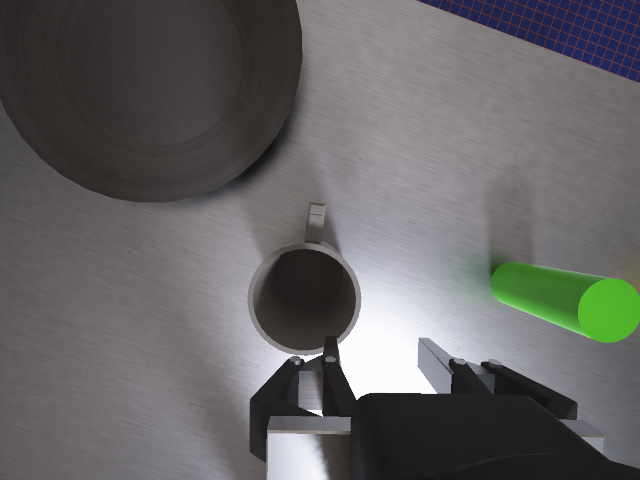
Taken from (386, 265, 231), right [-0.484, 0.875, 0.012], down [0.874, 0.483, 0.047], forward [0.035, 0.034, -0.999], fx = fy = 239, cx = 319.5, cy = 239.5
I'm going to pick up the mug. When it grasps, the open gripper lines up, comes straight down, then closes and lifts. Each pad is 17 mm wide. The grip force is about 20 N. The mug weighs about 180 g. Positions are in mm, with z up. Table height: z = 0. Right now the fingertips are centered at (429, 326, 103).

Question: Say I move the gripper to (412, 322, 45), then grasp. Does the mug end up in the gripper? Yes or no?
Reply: Yes

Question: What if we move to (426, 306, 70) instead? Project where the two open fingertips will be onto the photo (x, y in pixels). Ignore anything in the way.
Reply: (307, 308) and (373, 310)

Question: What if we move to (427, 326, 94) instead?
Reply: (336, 341) and (412, 342)

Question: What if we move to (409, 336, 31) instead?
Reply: (350, 293) and (403, 294)

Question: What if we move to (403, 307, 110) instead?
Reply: (328, 296) and (415, 298)

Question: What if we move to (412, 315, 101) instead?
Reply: (332, 313) and (413, 314)

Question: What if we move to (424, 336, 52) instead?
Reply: (345, 317) and (404, 318)

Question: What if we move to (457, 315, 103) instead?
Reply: (293, 384) and (375, 385)

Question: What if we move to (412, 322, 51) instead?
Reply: (336, 294) and (394, 295)
